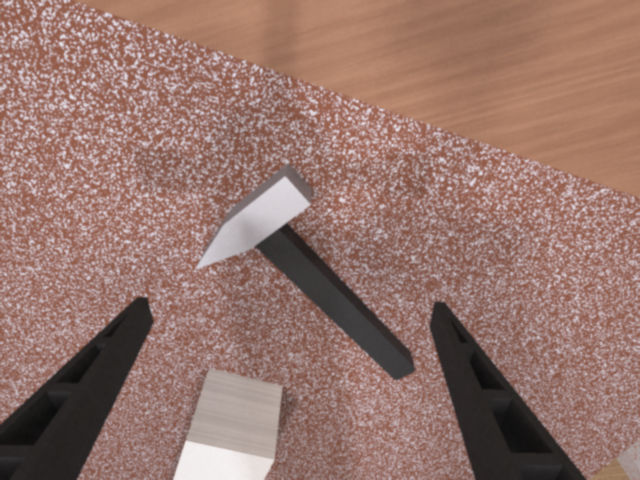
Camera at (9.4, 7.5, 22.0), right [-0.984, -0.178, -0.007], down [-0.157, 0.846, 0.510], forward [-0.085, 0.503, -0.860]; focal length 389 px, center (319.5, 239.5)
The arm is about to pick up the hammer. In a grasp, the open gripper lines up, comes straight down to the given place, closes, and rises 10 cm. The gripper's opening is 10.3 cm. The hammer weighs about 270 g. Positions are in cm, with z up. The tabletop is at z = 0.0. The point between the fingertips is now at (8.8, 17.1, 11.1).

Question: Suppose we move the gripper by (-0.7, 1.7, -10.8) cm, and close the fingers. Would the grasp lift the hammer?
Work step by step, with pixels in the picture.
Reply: Open fingertips: (228, 218) and (391, 220)
Their height above the table: 0.2 cm
Way in: a finger hits the hammer at (218, 241).
Answer: No
